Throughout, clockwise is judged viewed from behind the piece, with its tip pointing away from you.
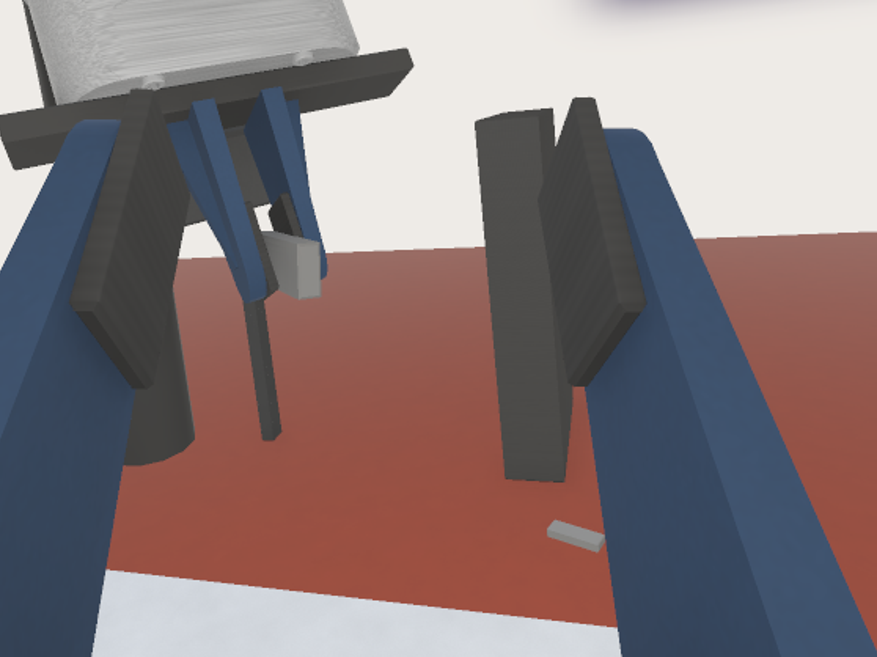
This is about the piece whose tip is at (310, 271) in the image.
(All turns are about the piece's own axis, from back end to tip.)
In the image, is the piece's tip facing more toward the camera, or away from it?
toward

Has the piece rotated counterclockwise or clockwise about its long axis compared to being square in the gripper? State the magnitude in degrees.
counterclockwise, 11°

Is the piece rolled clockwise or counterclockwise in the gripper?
counterclockwise
